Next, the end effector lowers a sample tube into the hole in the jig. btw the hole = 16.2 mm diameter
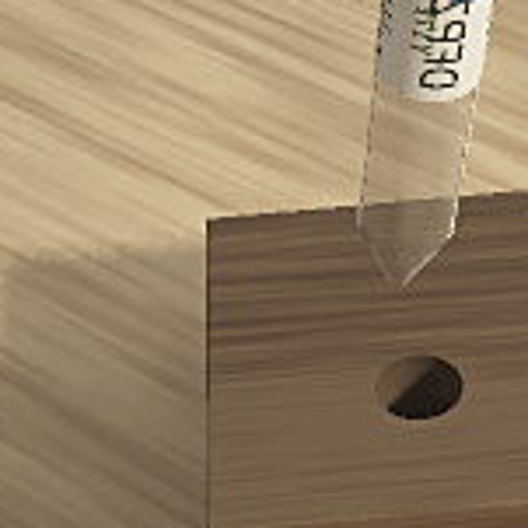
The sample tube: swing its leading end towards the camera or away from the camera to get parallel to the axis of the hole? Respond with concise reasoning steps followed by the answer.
If it were straight, the sample tube would be seen about 47° from end-on
It's seen about 40° from end-on
Its tail end leans 47 - 40 = 7° towards the camera, so its leading end points away from the camera
Answer: towards
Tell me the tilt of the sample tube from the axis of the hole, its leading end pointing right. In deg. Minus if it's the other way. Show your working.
Leading end at (397, 276)
50 mm back along its center line: (430, 48)
If it were straight, that would be at (380, 21)
The difference has a component of 47.9 px right
At about 7.05 px/mm, that's 47.9 / 7.05 = 6.8 mm
Its tail end leans asin(6.8 / 50) = 8° that way, so its leading end points left
Answer: -8
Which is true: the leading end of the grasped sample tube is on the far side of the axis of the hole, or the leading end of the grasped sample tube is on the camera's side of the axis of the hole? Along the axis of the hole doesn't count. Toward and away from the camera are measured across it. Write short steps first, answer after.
Leading end at (397, 276), hole at (419, 386)
Gap along the axis ≈ 34.1 mm
Pushed straight in, it lands at (407, 414)
Its miss has a component of 26.8 px towards the camera
Scale that way ≈ 4.06 px/mm
Offset = 26.8 / 4.06 = 6.6 mm
Answer: camera's side
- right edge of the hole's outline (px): (463, 383)
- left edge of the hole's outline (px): (374, 389)
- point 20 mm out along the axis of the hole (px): (414, 308)
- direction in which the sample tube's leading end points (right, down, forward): [-0.09, 0.55, 0.83]
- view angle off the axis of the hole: 43°
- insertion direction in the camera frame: [0.05, 0.64, 0.76]
